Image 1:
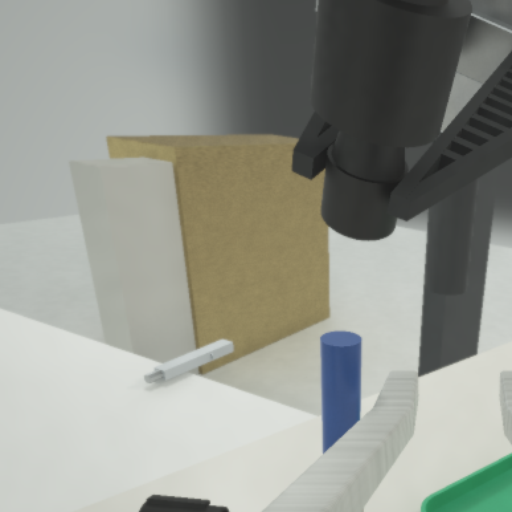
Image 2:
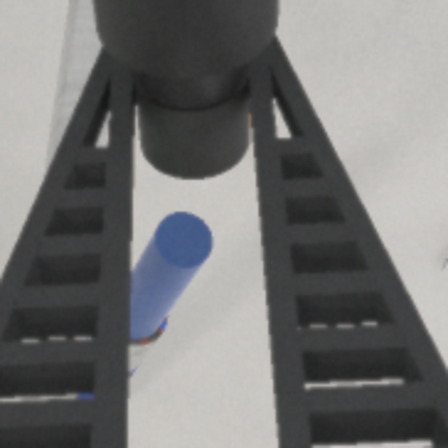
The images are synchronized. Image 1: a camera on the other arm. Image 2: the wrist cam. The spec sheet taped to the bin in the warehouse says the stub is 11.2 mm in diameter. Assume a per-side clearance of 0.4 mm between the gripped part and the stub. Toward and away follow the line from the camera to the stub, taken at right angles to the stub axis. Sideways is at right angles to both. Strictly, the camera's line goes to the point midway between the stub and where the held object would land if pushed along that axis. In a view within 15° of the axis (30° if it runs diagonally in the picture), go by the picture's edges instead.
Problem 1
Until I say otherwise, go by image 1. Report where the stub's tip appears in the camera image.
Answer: [341, 338]

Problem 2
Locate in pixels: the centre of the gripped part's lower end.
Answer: [358, 218]

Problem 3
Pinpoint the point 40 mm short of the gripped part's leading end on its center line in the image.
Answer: [390, 37]

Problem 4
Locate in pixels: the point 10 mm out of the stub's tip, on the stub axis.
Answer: [341, 303]

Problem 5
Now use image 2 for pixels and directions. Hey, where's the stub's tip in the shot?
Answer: [184, 239]

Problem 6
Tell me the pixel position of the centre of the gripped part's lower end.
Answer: [194, 140]

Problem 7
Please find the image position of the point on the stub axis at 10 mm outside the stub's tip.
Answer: [197, 219]

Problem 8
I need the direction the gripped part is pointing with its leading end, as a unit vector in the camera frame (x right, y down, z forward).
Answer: [0.04, 0.75, 0.66]

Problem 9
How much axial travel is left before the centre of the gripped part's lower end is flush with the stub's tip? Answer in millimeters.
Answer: 33.3 mm

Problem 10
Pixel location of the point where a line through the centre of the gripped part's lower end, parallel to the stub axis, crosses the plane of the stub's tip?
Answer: [152, 218]

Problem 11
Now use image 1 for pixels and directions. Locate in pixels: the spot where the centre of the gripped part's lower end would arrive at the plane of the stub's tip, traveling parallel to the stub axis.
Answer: [357, 347]

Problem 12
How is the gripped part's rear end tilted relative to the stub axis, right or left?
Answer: right

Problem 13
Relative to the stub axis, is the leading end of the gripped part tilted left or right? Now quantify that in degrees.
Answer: left, 8°

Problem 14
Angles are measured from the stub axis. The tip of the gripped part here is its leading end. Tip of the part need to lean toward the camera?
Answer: Yes

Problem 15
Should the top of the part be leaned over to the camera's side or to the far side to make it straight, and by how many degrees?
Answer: To the far side, 23 degrees.

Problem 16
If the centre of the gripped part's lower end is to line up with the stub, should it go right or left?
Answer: left

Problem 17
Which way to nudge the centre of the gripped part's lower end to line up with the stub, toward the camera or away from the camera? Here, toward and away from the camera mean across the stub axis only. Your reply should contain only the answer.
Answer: away

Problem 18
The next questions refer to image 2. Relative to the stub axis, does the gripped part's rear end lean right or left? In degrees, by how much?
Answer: left, 23°

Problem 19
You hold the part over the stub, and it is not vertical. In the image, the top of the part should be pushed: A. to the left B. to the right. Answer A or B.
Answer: B
